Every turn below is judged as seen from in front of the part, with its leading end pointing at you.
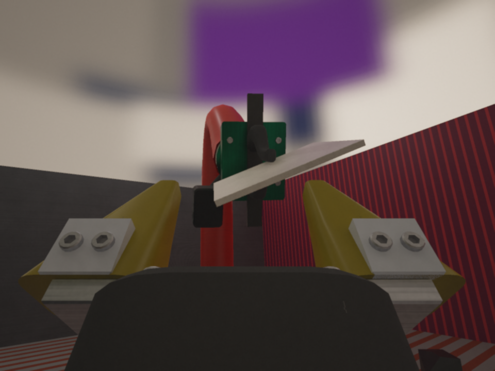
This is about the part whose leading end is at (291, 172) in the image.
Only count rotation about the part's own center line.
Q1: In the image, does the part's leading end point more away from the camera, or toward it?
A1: toward
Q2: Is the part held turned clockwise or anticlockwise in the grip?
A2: anticlockwise
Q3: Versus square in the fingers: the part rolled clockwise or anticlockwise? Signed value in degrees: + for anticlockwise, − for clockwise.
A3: 22
